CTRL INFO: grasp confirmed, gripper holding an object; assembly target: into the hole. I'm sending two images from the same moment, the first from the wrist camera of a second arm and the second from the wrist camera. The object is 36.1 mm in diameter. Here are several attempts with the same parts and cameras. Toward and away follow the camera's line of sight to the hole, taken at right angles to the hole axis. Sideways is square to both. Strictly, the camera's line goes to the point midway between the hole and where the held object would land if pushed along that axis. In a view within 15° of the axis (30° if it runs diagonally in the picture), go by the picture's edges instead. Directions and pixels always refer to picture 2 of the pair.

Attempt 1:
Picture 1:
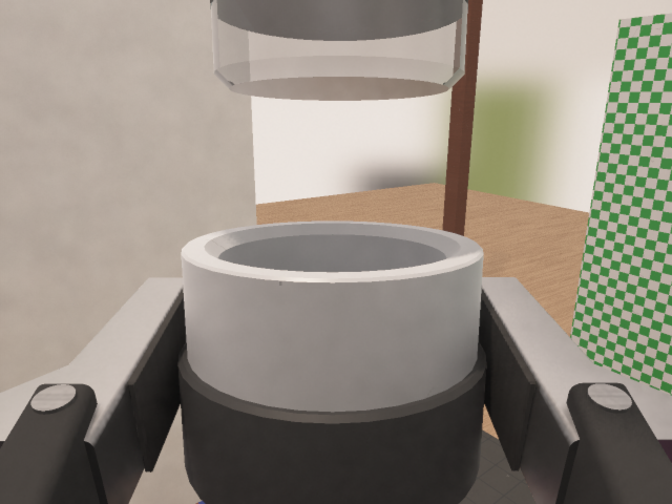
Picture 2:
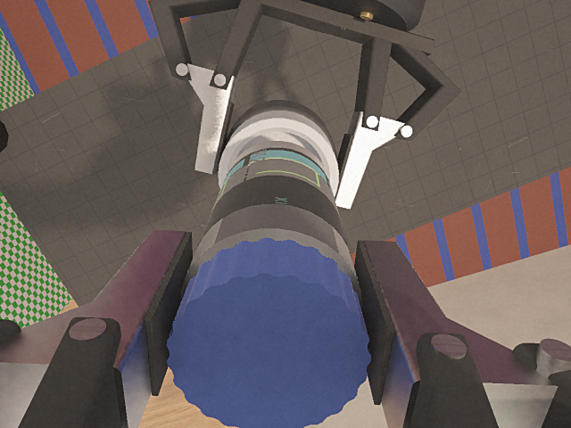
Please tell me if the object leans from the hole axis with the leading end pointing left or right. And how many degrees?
0 deg
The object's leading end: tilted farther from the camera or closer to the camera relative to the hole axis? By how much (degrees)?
0 deg
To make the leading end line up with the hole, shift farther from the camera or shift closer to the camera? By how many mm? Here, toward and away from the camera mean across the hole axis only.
farther, 3.7 mm
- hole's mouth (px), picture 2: x=278, y=179
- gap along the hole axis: 23.5 mm

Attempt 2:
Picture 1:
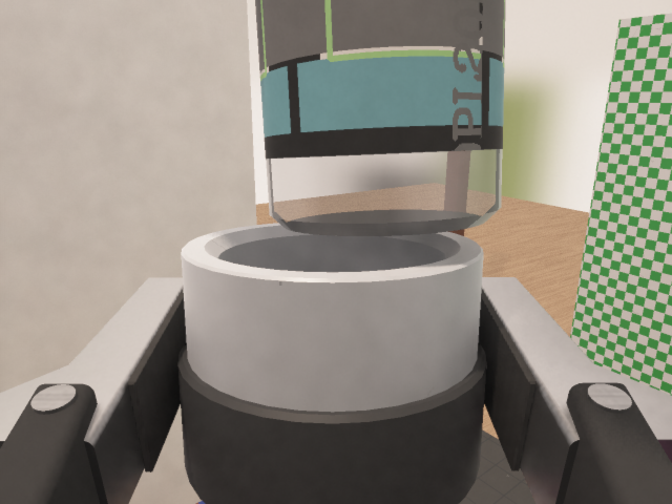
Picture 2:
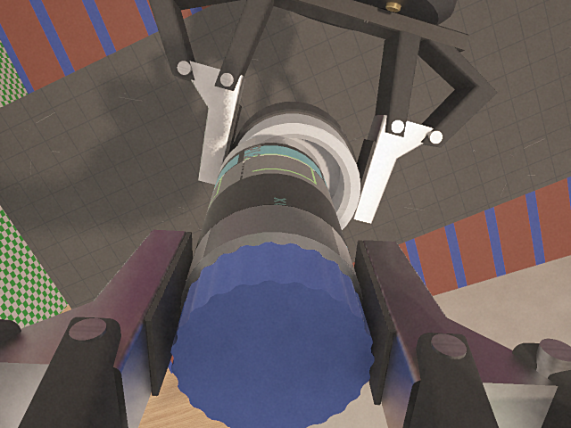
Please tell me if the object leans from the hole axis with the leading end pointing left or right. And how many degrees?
left, 2 deg
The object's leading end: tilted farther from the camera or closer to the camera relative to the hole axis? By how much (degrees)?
closer, 2 deg
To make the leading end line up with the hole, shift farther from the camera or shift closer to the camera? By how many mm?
farther, 3.4 mm
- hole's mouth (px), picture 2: x=292, y=191
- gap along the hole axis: 3.8 mm

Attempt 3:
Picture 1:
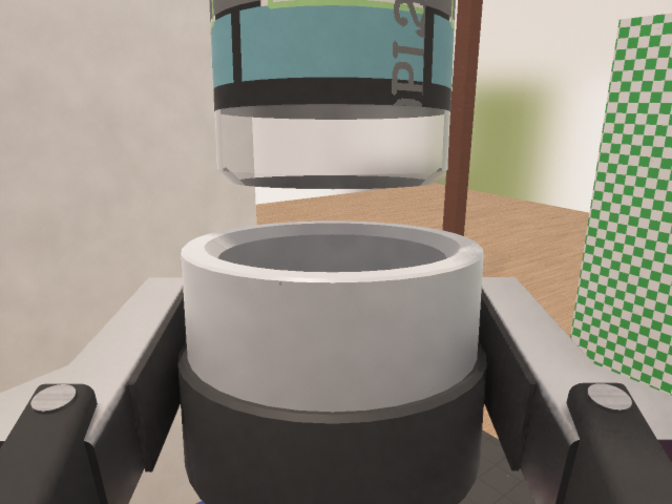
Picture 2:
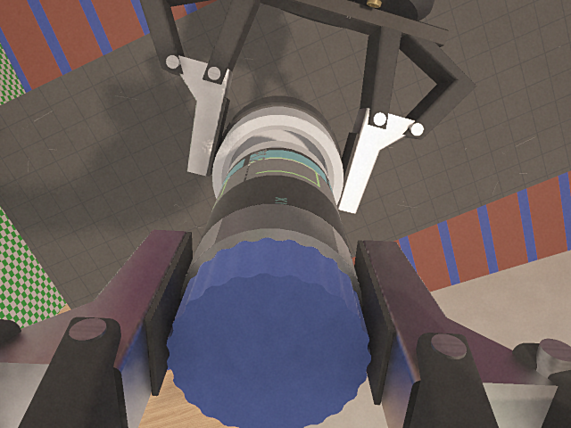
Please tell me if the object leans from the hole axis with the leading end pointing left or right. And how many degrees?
0 deg
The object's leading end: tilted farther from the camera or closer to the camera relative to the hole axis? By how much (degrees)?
0 deg
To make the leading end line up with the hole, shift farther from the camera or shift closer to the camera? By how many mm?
0.0 mm
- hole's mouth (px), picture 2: x=277, y=181
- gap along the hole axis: 10.0 mm

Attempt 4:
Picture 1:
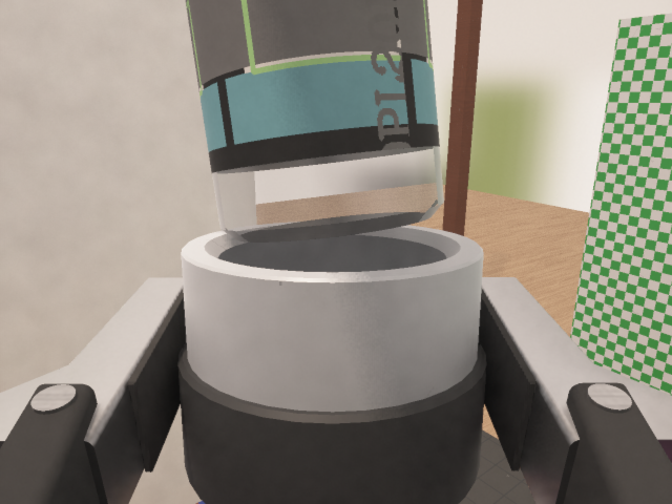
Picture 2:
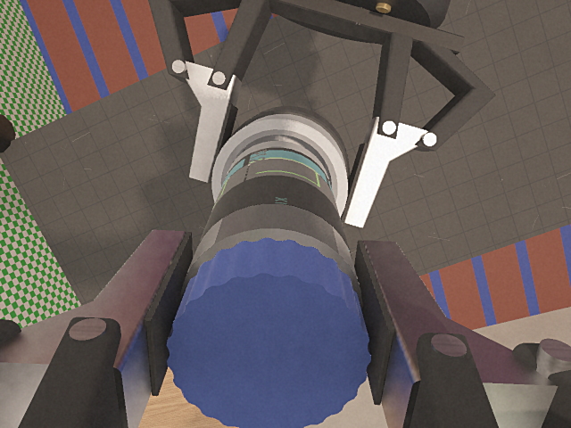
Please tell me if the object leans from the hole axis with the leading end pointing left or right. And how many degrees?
left, 7 deg
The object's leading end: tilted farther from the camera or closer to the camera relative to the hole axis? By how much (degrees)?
closer, 2 deg
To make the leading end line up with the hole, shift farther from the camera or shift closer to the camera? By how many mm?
closer, 0.1 mm
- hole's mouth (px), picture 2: x=278, y=188
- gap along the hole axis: 2.7 mm
